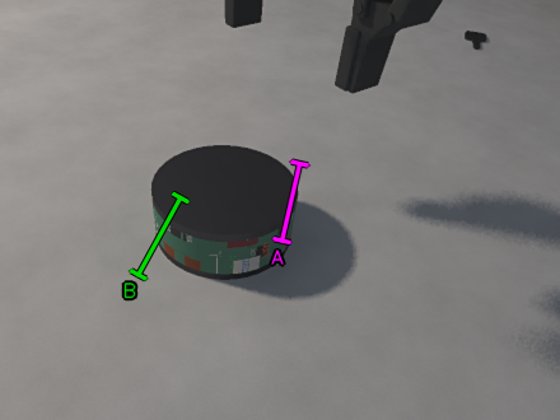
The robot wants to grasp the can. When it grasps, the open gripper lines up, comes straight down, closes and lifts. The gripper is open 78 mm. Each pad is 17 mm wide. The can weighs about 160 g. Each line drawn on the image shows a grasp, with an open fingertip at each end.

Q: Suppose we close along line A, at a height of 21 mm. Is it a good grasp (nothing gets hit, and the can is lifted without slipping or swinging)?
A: No.
